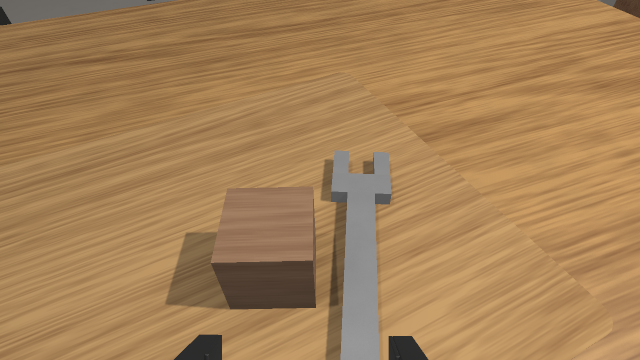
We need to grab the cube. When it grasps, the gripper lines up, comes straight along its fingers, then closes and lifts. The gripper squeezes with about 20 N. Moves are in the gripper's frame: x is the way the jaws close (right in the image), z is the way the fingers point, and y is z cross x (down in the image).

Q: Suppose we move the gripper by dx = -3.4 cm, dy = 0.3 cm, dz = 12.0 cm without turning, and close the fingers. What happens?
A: A finger hits the cube on the way in.

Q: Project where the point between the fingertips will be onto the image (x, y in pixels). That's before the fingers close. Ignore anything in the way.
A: (267, 276)

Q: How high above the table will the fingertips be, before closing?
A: 1.7 cm

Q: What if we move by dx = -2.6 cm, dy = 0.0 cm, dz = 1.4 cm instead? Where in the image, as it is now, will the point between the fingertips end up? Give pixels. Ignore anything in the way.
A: (243, 336)

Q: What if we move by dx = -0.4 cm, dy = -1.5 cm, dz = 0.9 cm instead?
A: (295, 304)

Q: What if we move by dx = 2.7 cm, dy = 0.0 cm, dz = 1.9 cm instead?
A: (371, 333)

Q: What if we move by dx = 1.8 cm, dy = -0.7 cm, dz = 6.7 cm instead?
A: (346, 284)

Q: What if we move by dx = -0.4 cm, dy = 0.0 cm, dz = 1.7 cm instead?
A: (296, 334)

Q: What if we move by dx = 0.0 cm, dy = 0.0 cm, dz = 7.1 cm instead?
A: (313, 294)
